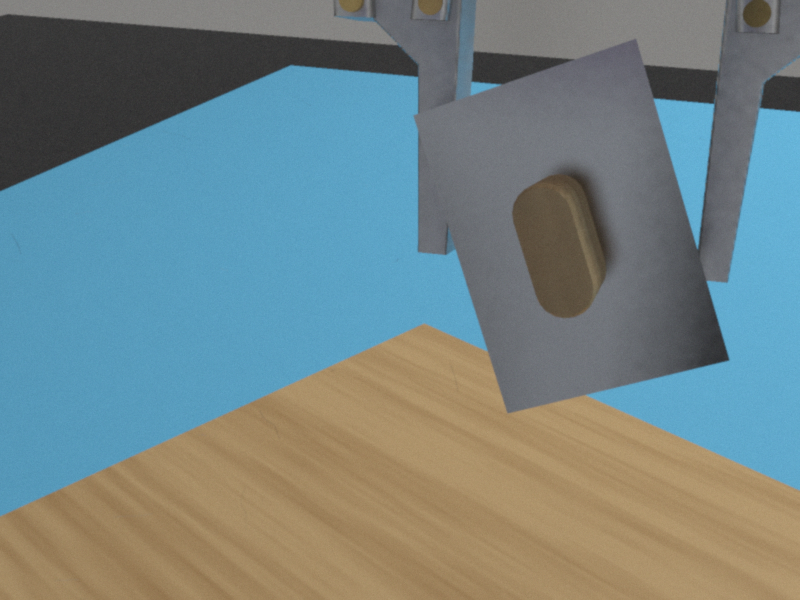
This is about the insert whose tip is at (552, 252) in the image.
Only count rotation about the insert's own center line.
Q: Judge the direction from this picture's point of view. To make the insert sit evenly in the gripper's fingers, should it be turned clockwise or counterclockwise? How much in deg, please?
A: 22° clockwise
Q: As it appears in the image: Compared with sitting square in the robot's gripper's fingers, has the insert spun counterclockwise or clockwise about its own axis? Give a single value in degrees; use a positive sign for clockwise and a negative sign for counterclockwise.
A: -22
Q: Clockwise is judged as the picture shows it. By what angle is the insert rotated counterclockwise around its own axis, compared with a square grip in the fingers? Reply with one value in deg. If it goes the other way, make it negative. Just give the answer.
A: +22
